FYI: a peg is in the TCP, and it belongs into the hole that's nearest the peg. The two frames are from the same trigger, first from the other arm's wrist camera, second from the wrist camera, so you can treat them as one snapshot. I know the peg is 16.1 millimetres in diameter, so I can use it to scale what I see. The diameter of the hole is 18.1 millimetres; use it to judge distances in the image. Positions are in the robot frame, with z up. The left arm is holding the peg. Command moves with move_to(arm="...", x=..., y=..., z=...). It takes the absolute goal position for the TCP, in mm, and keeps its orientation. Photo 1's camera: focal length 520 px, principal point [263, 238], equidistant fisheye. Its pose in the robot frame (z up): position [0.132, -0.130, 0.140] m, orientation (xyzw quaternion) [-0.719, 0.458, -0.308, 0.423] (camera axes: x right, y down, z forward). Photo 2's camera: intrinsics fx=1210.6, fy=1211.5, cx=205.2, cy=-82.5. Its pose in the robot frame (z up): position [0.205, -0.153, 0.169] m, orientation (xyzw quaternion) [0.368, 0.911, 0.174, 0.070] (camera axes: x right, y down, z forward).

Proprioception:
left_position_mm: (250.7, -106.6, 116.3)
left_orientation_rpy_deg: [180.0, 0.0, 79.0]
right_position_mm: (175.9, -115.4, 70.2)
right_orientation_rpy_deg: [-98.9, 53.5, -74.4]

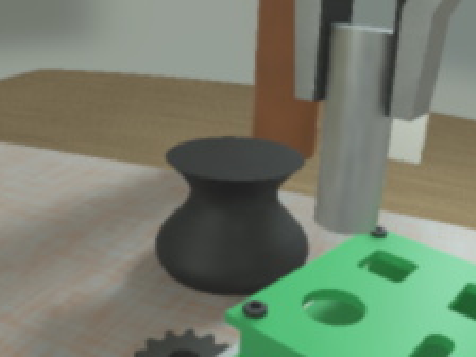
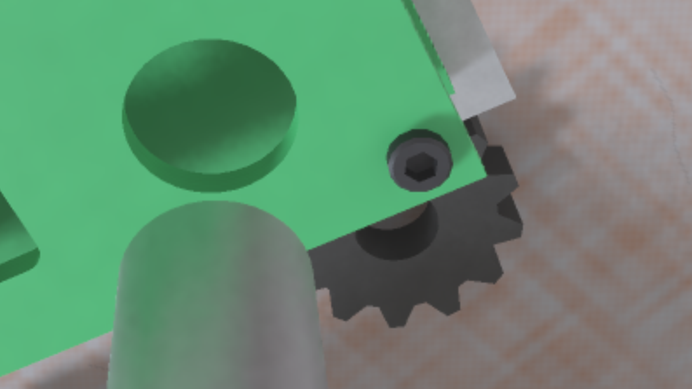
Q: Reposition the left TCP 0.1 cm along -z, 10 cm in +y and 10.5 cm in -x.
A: move_to(arm="left", x=145.7, y=-6.6, z=115.3)
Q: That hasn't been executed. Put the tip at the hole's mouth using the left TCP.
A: move_to(arm="left", x=251.0, y=-106.8, z=90.3)
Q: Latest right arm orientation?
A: [-98.9, 53.5, -74.4]
